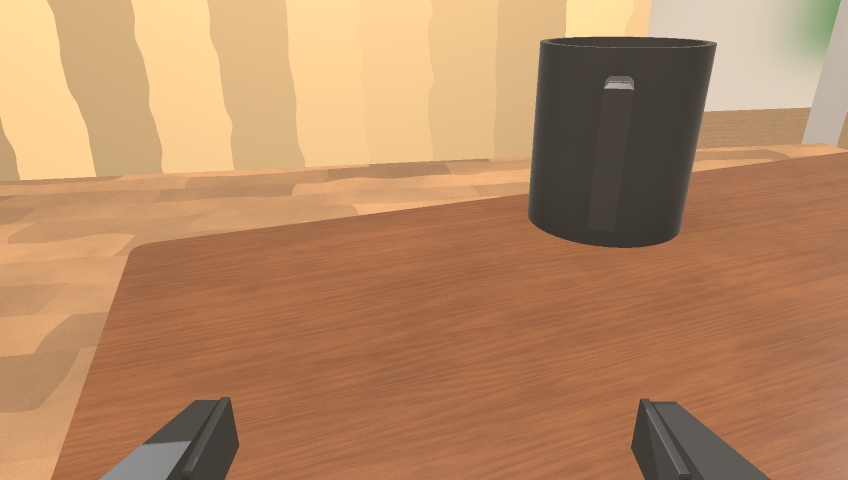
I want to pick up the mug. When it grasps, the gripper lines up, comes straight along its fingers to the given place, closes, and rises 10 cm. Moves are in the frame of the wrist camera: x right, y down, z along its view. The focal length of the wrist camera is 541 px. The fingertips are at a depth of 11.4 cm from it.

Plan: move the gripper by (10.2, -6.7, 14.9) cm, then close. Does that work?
Yes

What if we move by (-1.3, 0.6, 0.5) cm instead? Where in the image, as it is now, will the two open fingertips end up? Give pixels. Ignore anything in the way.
(187, 442) and (568, 444)

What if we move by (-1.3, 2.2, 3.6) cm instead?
(234, 455) and (536, 456)

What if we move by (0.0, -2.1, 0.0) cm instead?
(235, 323) and (634, 323)

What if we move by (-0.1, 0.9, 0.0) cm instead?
(232, 462) and (631, 465)

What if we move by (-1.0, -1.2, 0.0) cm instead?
(188, 366) and (587, 367)

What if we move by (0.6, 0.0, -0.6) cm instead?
(256, 431) and (678, 433)
